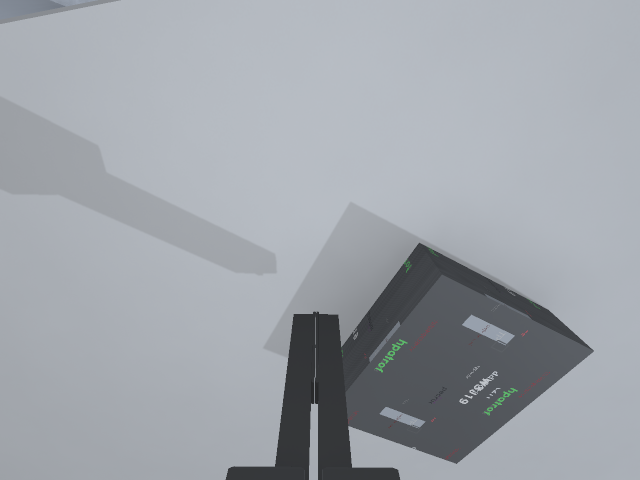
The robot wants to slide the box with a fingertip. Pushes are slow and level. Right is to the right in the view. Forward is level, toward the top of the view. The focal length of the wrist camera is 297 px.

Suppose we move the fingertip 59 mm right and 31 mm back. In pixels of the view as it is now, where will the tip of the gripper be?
[430, 369]

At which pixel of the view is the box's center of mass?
[439, 362]

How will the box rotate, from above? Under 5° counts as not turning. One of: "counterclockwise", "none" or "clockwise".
none
